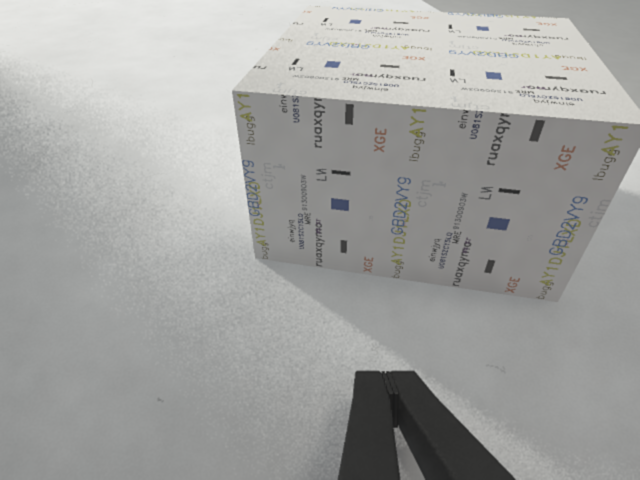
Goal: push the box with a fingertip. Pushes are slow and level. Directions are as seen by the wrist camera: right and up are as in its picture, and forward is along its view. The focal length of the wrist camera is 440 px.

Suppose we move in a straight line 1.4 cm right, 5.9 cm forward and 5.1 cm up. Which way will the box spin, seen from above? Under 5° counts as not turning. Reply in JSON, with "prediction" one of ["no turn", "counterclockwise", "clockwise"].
{"prediction": "no turn"}

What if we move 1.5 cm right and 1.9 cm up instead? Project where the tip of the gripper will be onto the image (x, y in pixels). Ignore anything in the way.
[433, 325]

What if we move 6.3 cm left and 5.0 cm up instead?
[183, 227]
